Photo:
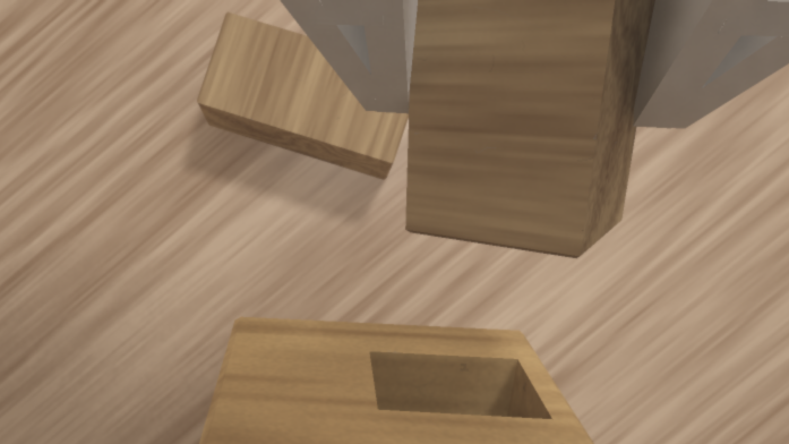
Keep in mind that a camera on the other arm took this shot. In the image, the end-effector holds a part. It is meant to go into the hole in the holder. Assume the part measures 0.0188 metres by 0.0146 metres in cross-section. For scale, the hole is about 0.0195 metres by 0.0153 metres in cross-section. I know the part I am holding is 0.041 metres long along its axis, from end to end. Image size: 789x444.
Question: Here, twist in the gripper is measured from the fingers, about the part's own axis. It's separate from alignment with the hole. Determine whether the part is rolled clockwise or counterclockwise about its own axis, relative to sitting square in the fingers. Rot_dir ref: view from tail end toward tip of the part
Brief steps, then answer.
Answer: Across its tip, its midline runs from [438, 218] to [597, 240]
Square in the fingers, that would run from [430, 226] to [600, 230]
So it's rolled about 23° clockwise
Answer: Clockwise
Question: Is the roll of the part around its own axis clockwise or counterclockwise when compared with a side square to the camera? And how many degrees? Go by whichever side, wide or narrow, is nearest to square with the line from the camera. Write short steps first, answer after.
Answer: Across its tip, its midline runs from [438, 218] to [597, 240]
Square to the camera, that would run from [430, 225] to [601, 232]
So it's rolled about 20° clockwise
Answer: 20° clockwise
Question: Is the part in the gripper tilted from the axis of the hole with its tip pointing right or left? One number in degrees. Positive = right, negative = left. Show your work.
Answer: Tip at [512, 228]
20 mm back along its center line: [530, 34]
If it were straight, that would be at [545, 34]
The difference has a component of 14.8 px left
At about 10.58 px/mm, that's 14.8 / 10.58 = 1.4 mm
Its tail end leans asin(1.4 / 20) = 4° that way, so its tip points right
Answer: +4
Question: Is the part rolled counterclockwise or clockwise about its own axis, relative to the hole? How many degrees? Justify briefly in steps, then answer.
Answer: Across its tip, its midline runs from [438, 218] to [597, 240]
Matched to the hole, that would run from [430, 230] to [596, 225]
So it's rolled about 35° clockwise
Answer: 35° clockwise
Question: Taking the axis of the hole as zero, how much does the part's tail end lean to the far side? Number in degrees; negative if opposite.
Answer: -2
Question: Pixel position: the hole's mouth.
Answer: [453, 382]
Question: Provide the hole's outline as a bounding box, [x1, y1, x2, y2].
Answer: [369, 351, 552, 419]
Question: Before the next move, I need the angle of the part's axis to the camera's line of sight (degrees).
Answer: 74
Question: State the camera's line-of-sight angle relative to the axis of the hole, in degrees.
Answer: 63
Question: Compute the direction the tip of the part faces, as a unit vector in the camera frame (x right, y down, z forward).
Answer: [0.05, 0.91, 0.41]
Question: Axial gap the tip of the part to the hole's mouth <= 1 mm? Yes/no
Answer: No
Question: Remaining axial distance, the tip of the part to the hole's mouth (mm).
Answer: 19.6 mm
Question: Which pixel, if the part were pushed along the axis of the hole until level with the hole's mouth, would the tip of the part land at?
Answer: [486, 383]
